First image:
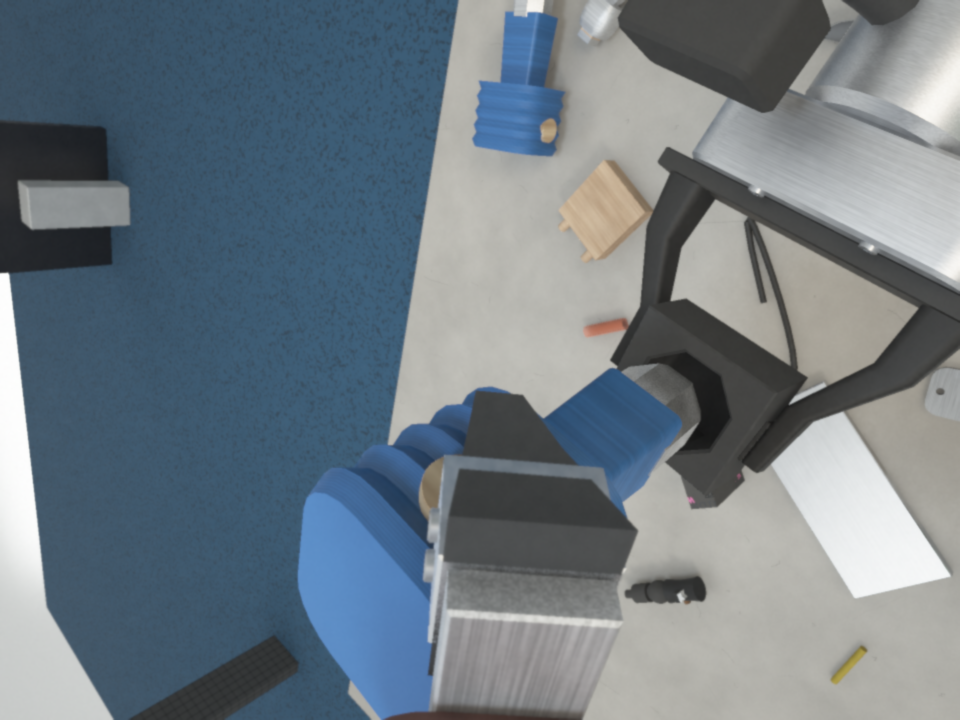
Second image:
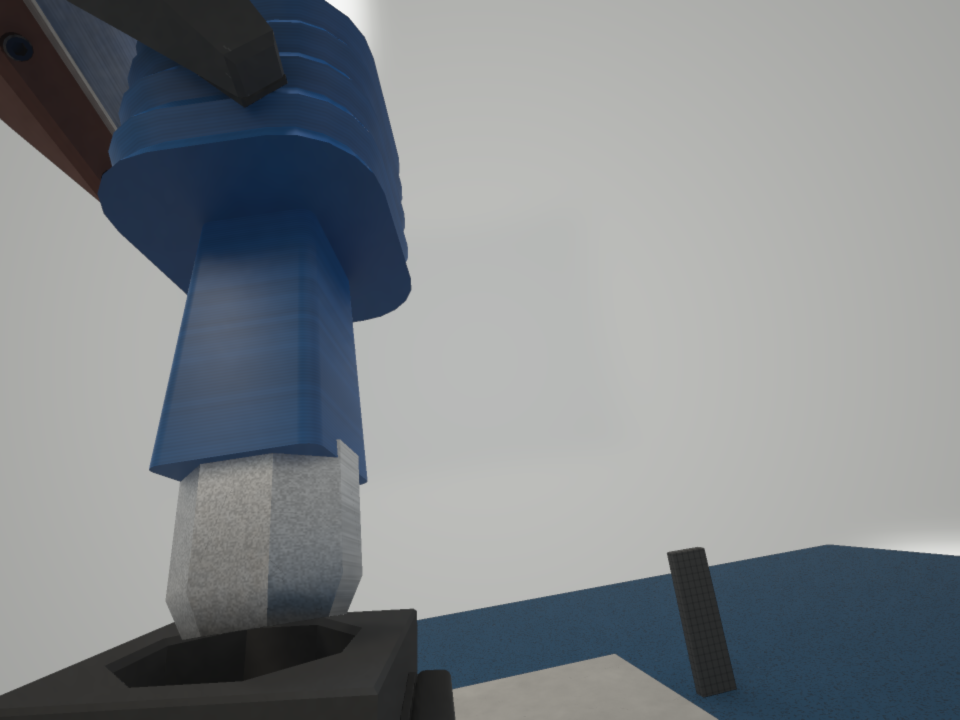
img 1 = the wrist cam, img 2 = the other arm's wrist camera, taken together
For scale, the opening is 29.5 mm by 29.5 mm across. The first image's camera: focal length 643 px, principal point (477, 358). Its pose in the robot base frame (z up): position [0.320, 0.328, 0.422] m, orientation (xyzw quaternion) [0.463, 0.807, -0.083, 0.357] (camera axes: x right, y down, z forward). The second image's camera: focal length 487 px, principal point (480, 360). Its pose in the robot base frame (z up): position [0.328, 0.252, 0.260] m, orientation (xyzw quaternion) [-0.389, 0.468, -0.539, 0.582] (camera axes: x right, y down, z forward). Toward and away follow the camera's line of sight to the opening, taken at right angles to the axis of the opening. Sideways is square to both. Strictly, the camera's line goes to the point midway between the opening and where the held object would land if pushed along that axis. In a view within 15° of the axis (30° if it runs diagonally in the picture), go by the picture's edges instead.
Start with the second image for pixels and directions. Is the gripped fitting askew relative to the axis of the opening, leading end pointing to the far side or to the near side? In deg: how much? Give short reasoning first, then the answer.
If it were straight, the gripped fitting would be seen about 79° from end-on
It's seen about 90° from end-on
Its back end leans 90 - 79 = 11° to the far side, so its leading end points to the near side
Answer: Near side, 11°
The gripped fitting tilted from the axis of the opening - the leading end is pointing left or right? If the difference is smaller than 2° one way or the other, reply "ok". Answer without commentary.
ok
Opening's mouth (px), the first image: (677, 403)
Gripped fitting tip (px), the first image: (665, 398)
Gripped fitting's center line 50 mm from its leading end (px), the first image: (566, 475)
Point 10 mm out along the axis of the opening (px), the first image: (660, 410)
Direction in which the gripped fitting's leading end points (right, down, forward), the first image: [0.69, -0.35, 0.64]
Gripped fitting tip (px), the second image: (269, 626)
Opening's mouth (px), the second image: (245, 644)
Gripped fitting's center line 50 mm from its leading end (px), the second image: (280, 334)
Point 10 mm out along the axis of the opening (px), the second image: (250, 571)
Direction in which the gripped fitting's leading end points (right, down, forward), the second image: [0.14, 0.89, -0.43]
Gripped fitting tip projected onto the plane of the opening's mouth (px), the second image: (267, 643)
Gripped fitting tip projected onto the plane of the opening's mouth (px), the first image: (669, 396)
